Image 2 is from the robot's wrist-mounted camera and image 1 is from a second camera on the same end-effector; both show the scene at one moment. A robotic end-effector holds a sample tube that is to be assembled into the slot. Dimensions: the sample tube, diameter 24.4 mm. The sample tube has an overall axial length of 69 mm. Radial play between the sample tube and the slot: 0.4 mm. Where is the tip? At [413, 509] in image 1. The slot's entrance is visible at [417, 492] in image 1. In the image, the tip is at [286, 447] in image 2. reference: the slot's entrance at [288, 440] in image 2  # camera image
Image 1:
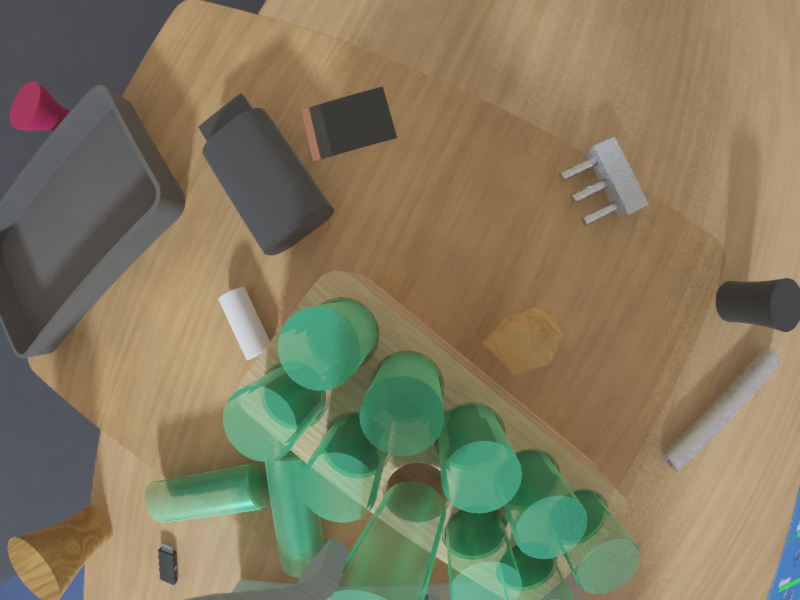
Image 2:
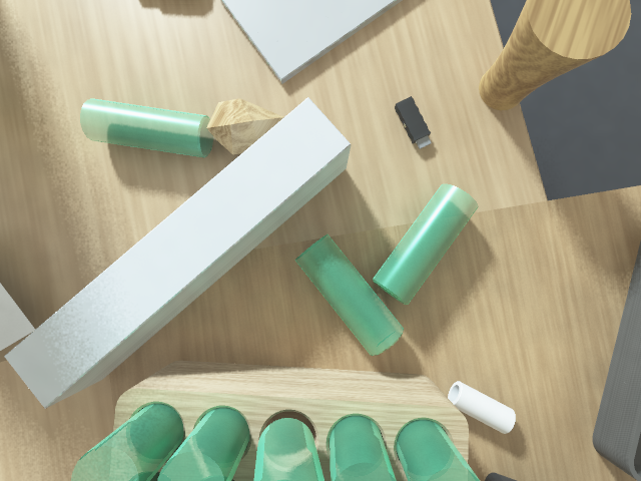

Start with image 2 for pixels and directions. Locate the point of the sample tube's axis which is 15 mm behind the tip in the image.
[287, 463]
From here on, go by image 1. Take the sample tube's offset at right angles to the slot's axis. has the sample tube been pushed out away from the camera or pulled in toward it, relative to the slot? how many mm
pushed out away from the camera, 1.9 mm
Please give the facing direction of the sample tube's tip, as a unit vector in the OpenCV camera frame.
[0.20, 0.00, 0.98]
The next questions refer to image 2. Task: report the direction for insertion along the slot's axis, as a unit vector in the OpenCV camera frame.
[0.02, 0.07, 1.00]
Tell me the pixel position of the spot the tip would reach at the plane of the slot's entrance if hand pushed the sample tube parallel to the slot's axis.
[288, 435]
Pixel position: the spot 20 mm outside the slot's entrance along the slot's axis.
[283, 464]
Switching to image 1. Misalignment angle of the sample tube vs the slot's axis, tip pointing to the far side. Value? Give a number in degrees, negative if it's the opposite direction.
2
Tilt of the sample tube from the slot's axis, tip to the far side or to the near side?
Far side
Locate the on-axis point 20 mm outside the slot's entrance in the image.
[416, 517]
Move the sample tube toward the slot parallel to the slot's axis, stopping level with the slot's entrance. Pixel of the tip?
[414, 496]
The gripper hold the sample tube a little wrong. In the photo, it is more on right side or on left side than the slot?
Left side
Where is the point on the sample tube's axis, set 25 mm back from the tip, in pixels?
[400, 542]
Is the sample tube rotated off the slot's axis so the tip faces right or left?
Right
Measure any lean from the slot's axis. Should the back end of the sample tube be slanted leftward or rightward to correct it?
It should be slanted rightward.
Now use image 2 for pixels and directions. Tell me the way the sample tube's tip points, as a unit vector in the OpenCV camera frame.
[-0.12, 0.13, 0.98]
